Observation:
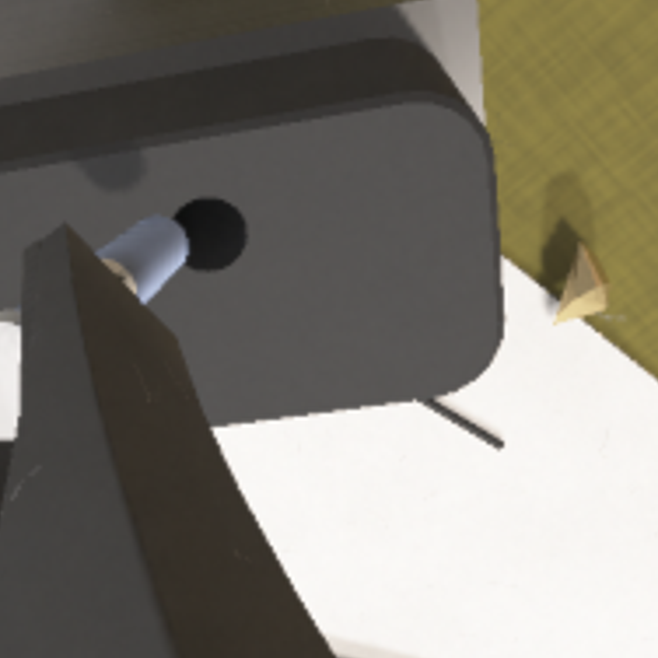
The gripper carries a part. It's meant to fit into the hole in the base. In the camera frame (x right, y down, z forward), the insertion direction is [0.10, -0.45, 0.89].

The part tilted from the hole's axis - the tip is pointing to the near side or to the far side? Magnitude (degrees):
Far side, 12.0 deg
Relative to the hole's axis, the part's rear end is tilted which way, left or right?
Left
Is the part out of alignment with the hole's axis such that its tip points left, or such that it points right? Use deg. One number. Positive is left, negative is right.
-8.6
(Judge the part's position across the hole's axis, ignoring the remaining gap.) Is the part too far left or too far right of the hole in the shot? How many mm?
Left, 7.1 mm
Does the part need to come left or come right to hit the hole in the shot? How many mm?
Right, 7.1 mm
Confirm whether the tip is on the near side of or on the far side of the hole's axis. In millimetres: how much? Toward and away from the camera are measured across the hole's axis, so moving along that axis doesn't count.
Near side, 3.9 mm
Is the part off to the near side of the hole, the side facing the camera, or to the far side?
near
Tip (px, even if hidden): [158, 245]
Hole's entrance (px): [207, 235]
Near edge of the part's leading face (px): [159, 217]
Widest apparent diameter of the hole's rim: 80 px
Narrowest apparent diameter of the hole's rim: 74 px
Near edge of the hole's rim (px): [208, 197]
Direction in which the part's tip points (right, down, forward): [0.26, -0.25, 0.93]
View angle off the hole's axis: 20.1 deg
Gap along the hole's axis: 15.1 mm
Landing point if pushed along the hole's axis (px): [160, 210]
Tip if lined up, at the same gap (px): [208, 271]
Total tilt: 14.7 deg
